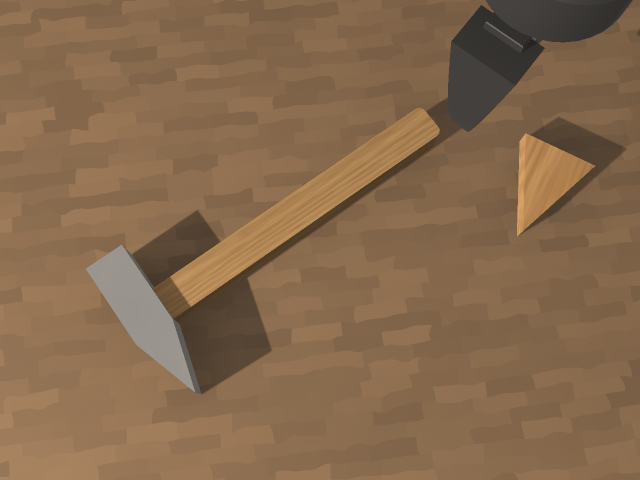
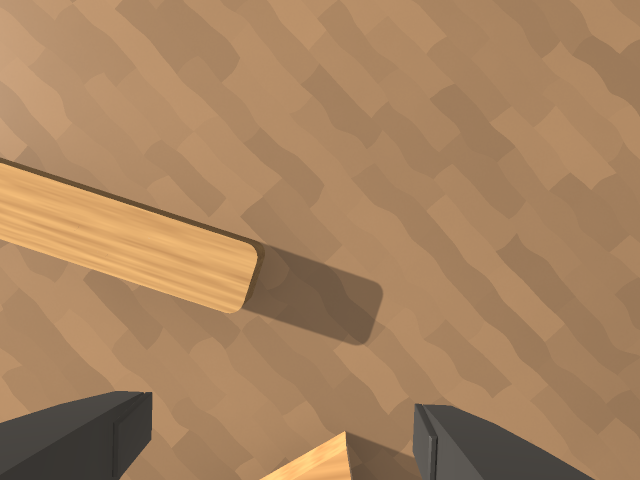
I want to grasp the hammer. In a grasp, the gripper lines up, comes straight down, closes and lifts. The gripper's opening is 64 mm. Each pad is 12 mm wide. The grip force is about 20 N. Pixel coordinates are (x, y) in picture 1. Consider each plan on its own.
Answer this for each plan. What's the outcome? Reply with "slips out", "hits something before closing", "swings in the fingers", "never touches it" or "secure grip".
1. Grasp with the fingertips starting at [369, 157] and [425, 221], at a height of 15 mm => hits something before closing
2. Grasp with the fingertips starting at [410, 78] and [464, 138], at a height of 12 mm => never touches it
